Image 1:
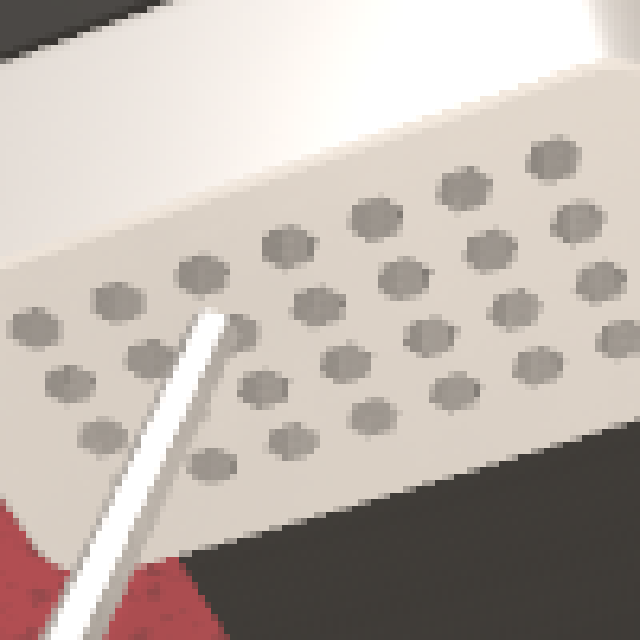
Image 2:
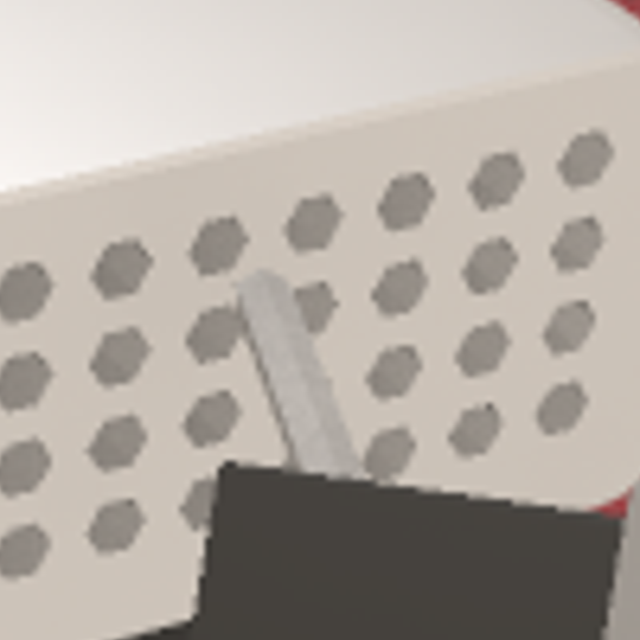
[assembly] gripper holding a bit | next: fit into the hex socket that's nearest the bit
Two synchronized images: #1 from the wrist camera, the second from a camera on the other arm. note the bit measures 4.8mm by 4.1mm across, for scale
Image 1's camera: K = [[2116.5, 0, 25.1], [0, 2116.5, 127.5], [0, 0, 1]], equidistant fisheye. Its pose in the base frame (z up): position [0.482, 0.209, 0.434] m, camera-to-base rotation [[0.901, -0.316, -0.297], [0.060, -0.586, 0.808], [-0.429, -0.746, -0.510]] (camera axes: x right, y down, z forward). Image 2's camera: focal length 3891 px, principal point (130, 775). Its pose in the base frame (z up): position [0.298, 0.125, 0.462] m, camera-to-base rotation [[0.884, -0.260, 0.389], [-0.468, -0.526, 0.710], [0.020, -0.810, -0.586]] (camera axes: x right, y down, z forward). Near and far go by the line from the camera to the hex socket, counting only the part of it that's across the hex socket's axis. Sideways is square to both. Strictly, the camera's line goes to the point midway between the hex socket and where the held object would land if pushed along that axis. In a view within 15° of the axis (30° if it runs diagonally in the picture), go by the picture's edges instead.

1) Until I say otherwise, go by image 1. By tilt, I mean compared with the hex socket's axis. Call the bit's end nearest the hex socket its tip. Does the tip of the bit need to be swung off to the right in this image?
No.

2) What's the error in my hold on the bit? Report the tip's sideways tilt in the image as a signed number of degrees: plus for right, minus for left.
19°

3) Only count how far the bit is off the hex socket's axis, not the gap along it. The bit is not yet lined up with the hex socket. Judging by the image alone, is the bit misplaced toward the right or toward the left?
Toward the right

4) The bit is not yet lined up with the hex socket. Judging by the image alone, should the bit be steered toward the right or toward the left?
Toward the left

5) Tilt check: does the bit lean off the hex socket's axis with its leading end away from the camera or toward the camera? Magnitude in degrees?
6° toward

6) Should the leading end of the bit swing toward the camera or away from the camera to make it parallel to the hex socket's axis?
away

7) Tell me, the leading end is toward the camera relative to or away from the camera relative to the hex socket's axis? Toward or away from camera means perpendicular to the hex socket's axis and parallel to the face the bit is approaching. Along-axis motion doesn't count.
away
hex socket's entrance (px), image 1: (202, 275)
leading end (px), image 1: (215, 325)
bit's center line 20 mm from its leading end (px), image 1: (141, 487)
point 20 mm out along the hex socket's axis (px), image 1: (203, 424)
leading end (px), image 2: (261, 293)
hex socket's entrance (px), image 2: (218, 246)
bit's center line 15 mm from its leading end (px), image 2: (295, 385)
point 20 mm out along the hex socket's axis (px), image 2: (347, 361)
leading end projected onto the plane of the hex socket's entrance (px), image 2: (225, 261)
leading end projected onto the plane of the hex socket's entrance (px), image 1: (215, 284)

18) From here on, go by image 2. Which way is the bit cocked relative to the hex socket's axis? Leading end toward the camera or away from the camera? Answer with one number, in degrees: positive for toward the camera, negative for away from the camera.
-15

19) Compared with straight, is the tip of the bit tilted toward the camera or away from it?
The tip is tilted 15° away from the camera.

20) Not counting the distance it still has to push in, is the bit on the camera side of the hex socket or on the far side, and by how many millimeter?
On the far side, 1.5 mm.

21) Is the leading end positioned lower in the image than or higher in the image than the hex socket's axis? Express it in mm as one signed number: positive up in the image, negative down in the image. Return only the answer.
-0.5
